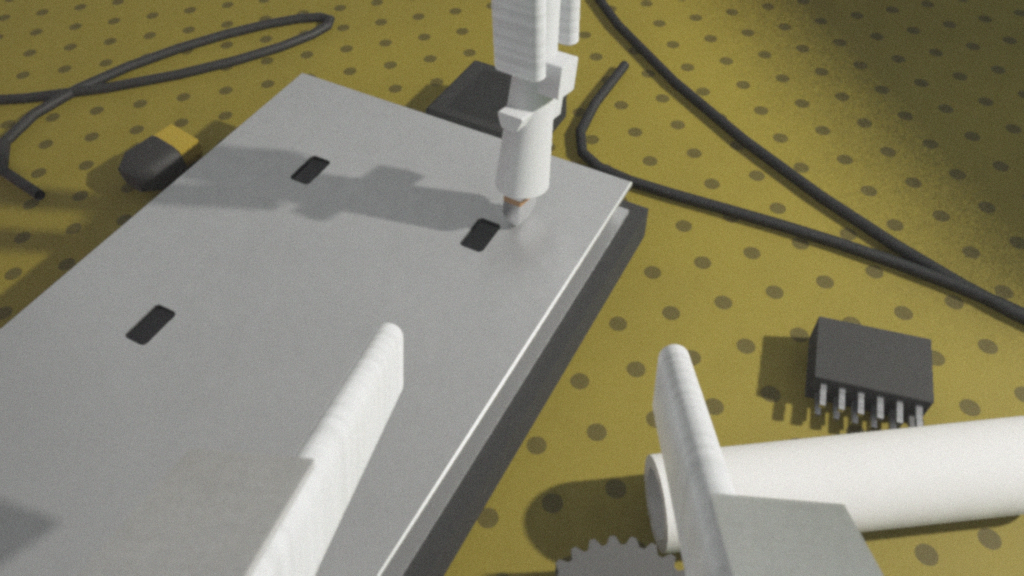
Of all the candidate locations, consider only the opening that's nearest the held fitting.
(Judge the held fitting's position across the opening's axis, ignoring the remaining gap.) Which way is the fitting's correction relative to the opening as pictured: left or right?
Left
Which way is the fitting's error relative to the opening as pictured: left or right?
Right
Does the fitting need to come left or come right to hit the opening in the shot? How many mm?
Left, 11.7 mm
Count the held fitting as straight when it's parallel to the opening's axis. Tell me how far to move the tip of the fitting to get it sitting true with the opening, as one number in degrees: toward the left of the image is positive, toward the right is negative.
-7°
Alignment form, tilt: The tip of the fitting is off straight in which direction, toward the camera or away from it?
The tip is off straight by 11° toward the camera.
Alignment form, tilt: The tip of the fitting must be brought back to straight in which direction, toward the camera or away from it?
The tip must be brought back 11° away from the camera.
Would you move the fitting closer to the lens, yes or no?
Yes
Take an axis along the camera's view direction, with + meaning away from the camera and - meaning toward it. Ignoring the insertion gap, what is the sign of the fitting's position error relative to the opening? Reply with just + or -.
+
